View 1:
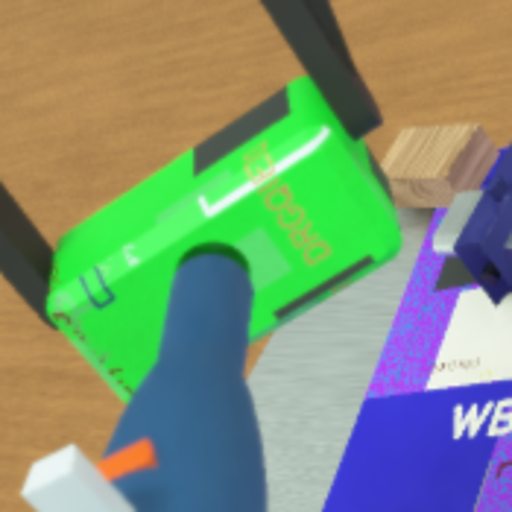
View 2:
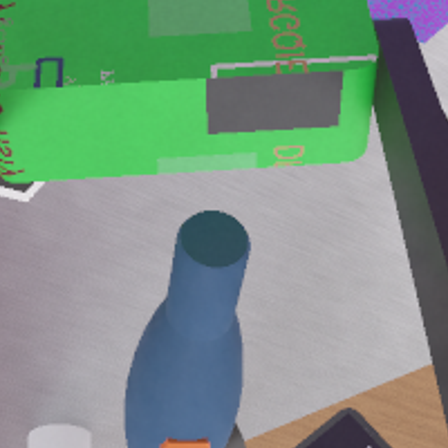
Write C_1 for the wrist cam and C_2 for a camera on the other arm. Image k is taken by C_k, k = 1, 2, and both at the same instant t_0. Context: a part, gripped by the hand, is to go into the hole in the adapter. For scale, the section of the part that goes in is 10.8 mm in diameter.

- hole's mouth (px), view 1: [212, 276]
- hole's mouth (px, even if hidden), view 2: [177, 125]
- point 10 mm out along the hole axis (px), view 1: [213, 312]
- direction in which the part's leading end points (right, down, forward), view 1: [0.09, -0.72, 0.69]
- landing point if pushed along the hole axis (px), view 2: [212, 162]
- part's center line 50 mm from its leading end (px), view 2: [180, 403]
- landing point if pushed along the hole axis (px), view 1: [211, 224]
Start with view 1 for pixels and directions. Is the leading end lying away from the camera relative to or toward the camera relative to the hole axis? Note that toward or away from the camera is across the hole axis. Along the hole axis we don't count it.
toward
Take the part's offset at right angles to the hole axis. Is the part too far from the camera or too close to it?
Too close to the camera, by 8 mm.
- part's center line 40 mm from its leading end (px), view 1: [181, 493]
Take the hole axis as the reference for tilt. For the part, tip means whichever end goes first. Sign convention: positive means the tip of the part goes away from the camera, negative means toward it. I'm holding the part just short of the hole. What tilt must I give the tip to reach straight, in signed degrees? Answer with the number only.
4.8
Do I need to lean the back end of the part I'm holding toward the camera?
Yes.
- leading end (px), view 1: [212, 286]
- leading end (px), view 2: [214, 238]
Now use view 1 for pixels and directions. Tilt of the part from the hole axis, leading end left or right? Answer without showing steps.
right
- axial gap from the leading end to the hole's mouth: 17 mm
